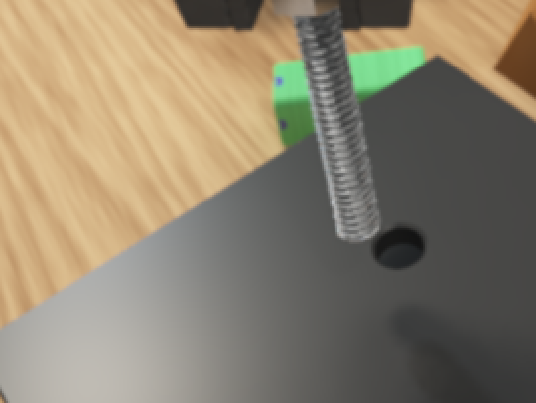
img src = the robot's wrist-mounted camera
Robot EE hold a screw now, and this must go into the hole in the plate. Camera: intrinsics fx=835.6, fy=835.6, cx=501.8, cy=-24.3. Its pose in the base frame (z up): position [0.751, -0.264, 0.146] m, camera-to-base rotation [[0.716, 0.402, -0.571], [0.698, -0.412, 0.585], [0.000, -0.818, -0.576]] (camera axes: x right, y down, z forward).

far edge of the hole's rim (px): [396, 225]
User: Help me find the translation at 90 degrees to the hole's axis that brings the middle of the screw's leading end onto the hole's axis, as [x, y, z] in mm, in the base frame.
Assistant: [-1.9, 7.5, 0.0]
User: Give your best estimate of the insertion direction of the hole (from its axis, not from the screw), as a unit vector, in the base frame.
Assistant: [0.00, 0.00, -1.00]
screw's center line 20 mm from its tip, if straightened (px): [343, 124]
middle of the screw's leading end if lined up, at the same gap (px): [393, 190]
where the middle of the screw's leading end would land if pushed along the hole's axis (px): [368, 284]
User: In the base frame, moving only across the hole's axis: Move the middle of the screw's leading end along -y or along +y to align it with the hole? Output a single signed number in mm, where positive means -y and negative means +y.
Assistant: -8
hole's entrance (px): [399, 245]
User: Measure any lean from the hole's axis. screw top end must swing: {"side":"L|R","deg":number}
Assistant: {"side":"R","deg":2.6}
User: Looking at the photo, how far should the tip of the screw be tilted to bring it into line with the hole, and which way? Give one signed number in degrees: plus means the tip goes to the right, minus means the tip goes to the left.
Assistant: -2.6°
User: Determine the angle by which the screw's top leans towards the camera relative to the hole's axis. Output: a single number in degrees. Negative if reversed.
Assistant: -14.1
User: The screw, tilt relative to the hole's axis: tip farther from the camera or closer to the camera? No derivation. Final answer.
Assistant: closer
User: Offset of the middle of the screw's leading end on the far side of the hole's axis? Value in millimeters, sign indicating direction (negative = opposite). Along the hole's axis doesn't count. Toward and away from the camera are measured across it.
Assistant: -6
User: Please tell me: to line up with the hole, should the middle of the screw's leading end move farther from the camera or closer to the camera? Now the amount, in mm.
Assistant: 6 mm farther
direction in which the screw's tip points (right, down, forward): [0.10, 0.92, 0.37]
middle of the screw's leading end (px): [359, 229]
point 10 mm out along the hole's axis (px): [394, 201]
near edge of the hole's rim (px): [402, 266]
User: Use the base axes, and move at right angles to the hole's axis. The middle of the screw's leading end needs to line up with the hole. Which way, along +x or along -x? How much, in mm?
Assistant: 2 mm -x
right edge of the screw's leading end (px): [380, 224]
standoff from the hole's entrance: 12 mm
